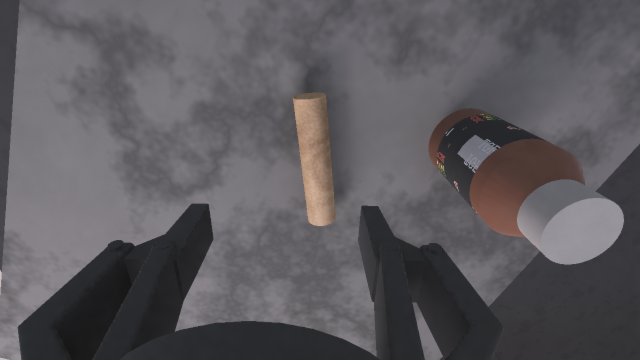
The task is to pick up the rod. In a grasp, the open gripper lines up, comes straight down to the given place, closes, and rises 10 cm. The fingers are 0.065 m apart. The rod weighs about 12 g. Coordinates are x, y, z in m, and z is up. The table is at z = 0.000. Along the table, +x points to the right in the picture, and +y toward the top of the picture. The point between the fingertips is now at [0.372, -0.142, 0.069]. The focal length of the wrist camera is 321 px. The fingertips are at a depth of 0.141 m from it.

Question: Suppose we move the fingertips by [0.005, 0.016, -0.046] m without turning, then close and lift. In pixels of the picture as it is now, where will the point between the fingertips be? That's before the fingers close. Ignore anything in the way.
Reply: [299, 152]

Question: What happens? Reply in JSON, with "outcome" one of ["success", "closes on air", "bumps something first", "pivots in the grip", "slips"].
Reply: {"outcome": "closes on air"}

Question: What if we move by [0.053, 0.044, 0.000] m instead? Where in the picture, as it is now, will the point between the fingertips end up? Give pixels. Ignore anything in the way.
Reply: [418, 123]

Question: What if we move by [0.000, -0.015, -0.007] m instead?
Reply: [288, 241]

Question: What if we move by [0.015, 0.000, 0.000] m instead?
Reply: [319, 222]

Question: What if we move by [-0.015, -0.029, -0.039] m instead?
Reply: [268, 229]
